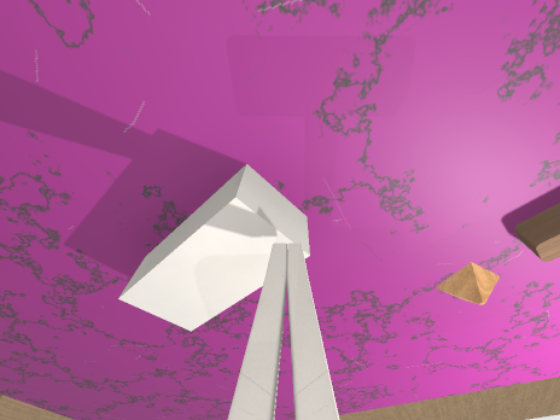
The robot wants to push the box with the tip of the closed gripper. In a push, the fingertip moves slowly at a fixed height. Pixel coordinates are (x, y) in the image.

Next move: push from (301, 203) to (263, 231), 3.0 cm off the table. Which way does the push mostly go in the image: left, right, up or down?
left

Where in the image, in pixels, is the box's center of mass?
(216, 256)

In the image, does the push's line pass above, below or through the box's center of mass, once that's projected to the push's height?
Through it

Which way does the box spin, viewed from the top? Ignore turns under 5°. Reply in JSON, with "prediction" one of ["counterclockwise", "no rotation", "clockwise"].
{"prediction": "no rotation"}
